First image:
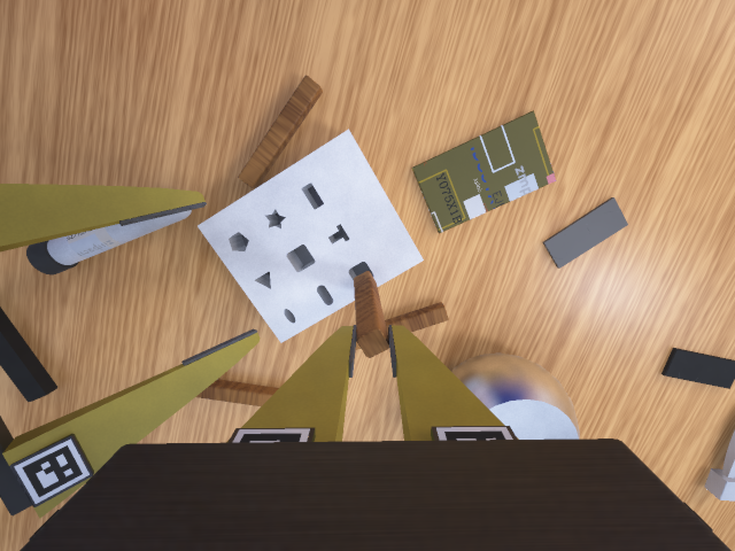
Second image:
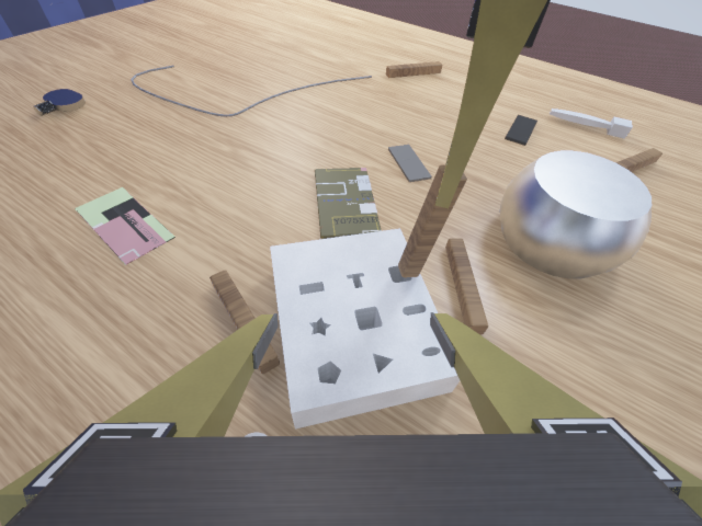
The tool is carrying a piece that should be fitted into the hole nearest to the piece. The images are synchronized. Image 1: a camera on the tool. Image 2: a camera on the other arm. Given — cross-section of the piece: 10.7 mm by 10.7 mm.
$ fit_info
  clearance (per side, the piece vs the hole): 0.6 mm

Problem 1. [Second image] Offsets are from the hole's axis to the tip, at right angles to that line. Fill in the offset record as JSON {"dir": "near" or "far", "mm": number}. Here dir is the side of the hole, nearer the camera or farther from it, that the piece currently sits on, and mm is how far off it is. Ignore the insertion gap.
{"dir": "far", "mm": 2.2}
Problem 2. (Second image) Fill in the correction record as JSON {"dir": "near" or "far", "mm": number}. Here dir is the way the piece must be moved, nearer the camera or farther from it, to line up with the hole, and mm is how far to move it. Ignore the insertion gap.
{"dir": "near", "mm": 2.2}
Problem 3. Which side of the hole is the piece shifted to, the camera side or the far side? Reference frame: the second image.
The far side, 2.2 mm.
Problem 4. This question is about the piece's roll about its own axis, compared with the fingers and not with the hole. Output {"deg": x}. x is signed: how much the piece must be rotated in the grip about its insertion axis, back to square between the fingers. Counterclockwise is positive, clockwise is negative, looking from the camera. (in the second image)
{"deg": -27.9}
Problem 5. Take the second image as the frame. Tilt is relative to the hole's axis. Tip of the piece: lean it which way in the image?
Right
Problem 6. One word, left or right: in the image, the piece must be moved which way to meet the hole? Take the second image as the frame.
left
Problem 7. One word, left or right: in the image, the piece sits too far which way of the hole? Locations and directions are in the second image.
right
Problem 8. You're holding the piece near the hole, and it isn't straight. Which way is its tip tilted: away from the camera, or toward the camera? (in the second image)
toward
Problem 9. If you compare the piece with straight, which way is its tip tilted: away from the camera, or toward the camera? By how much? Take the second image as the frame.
Toward the camera, 2.9 degrees
